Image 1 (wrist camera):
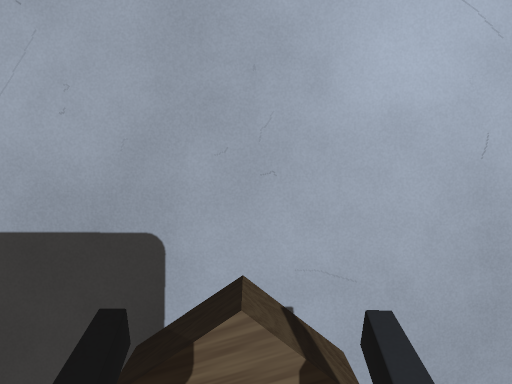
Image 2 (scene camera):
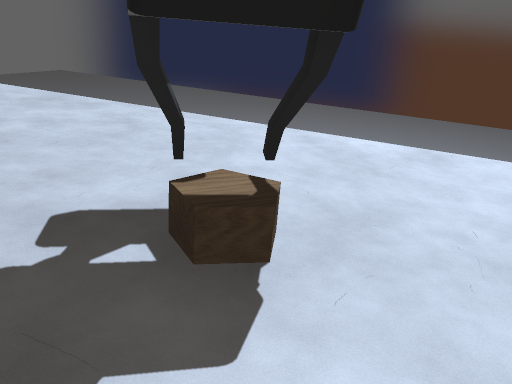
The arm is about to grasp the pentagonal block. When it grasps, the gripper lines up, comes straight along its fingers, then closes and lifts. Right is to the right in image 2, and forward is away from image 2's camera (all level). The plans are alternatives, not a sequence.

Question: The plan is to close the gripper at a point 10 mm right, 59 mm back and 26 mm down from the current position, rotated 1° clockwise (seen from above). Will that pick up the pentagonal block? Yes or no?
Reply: Yes

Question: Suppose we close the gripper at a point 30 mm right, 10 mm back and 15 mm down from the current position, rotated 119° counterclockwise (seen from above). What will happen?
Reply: It slips out as the fingers close.

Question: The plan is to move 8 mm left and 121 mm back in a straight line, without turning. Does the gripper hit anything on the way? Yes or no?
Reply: No

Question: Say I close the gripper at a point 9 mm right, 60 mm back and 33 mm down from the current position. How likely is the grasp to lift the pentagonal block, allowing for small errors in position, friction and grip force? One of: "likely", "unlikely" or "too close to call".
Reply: likely

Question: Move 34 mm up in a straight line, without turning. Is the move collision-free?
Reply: Yes.
